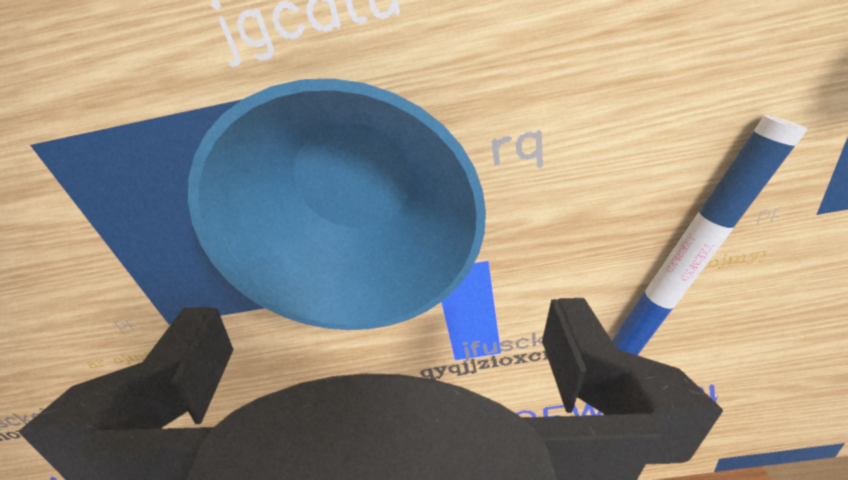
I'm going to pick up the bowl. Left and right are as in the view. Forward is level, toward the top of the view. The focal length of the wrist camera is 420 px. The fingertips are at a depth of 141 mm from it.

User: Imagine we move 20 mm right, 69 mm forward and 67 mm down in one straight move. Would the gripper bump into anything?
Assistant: Yes

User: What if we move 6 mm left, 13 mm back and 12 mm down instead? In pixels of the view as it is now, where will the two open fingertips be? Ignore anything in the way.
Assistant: [230, 329] and [514, 322]

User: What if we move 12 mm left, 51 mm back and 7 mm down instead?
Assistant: [235, 403] and [492, 395]

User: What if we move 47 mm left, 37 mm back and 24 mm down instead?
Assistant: [159, 349] and [409, 342]

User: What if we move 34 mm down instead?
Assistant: [257, 265] and [523, 259]

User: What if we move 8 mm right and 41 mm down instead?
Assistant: [282, 255] and [539, 249]

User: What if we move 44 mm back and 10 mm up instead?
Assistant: [248, 431] and [533, 422]

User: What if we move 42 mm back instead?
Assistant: [255, 404] and [528, 396]
